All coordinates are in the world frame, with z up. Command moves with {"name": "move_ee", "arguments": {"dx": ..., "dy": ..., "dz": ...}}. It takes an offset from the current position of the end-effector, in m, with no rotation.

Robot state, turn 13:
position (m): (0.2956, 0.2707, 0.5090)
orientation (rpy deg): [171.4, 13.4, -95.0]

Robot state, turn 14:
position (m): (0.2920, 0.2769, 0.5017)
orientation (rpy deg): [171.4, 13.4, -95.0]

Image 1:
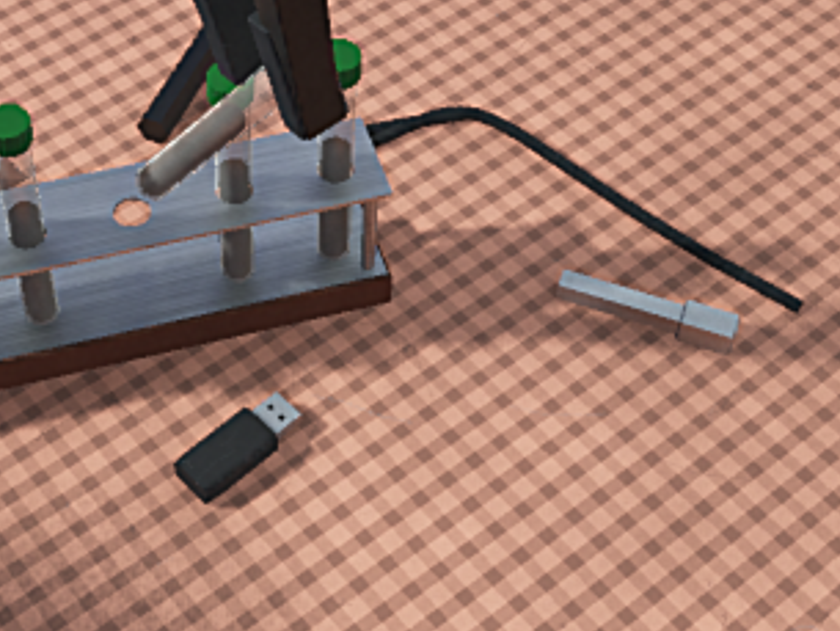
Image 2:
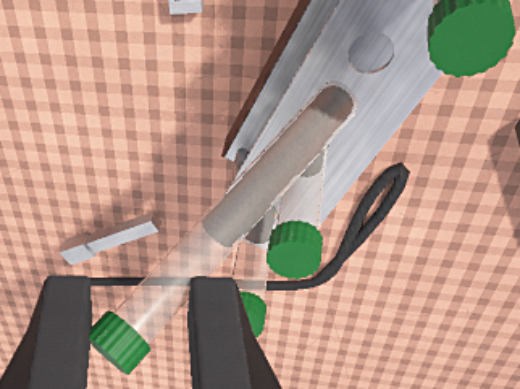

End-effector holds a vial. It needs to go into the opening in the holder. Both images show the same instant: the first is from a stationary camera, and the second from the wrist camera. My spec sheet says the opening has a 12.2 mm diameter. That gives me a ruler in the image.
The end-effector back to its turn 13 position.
{"name": "move_ee", "arguments": {"dx": 0.0036, "dy": -0.0062, "dz": 0.0073}}

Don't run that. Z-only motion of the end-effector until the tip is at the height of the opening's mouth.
{"name": "move_ee", "arguments": {"dx": 0.0000, "dy": 0.0000, "dz": -0.0164}}

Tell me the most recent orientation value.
[171.4, 13.4, -95.0]
